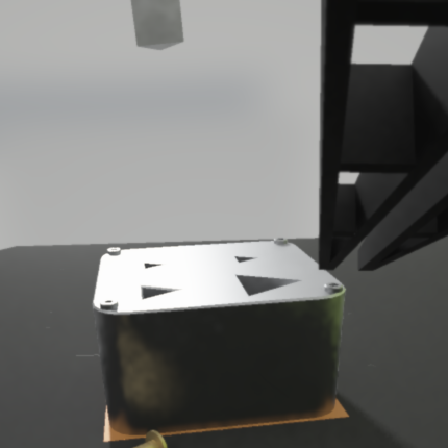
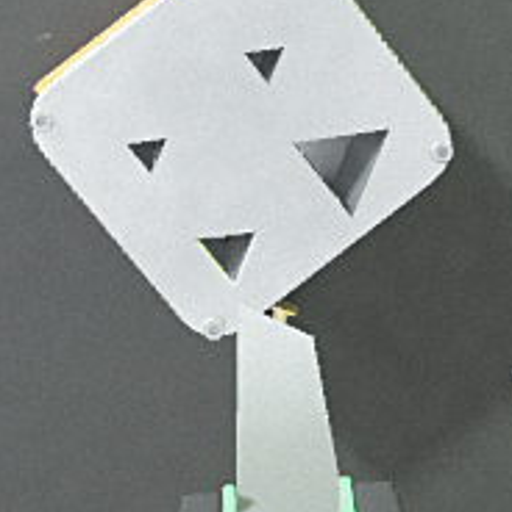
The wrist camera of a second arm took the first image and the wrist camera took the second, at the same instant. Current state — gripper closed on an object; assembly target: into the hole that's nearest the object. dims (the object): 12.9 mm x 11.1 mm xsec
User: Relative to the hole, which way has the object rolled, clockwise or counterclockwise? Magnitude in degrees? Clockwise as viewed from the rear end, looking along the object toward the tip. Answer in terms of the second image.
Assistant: Clockwise, 33°
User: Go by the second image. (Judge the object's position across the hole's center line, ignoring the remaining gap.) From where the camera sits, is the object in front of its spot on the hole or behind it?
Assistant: in front
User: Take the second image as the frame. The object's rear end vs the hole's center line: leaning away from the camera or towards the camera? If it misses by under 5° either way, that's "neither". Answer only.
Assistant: neither
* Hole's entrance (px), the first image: [155, 291]
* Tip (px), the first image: [160, 46]
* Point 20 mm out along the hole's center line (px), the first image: [150, 228]
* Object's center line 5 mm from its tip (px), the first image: [158, 25]
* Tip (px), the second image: [265, 340]
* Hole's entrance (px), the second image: [229, 252]
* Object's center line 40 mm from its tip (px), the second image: [275, 500]
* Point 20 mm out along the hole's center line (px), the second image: [235, 284]
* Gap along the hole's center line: 68 mm
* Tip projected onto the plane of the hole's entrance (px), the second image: [235, 213]
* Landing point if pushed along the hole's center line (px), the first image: [175, 283]
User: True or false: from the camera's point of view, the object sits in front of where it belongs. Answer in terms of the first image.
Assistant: False
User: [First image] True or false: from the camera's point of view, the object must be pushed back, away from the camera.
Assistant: False
